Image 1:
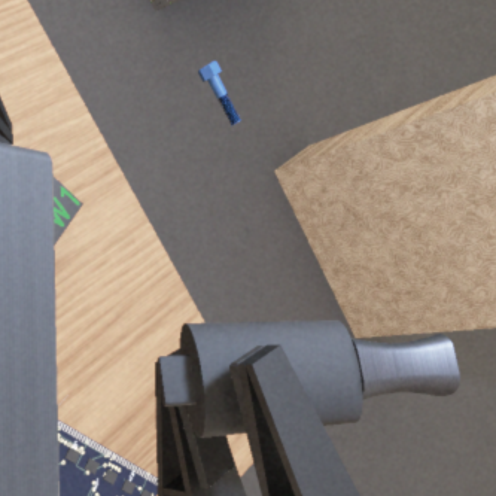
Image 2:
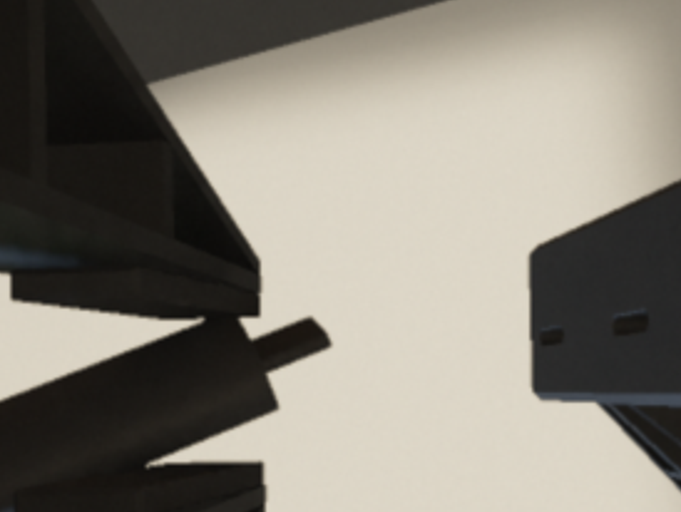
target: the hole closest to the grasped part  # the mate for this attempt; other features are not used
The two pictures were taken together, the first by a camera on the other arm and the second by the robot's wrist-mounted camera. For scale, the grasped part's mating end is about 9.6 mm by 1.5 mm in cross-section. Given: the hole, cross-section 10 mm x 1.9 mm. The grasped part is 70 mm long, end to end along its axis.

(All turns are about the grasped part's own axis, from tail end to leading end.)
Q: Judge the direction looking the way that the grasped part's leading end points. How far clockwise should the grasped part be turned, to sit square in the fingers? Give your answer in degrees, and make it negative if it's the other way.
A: -15
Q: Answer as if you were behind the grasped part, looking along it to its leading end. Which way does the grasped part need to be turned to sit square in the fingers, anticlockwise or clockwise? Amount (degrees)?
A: 15 deg anticlockwise
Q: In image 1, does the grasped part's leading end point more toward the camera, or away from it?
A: Toward
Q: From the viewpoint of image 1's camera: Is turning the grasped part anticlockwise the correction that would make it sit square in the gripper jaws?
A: No
